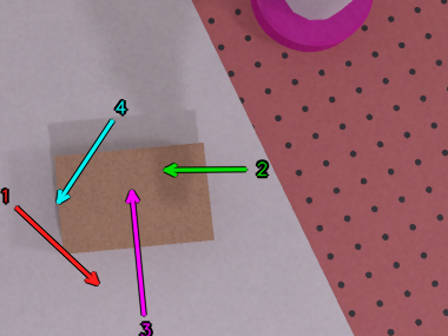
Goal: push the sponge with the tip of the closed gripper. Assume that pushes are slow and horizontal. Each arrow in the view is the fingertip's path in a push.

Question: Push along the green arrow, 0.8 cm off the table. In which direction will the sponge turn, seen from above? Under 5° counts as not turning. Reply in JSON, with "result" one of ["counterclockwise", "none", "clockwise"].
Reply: {"result": "counterclockwise"}
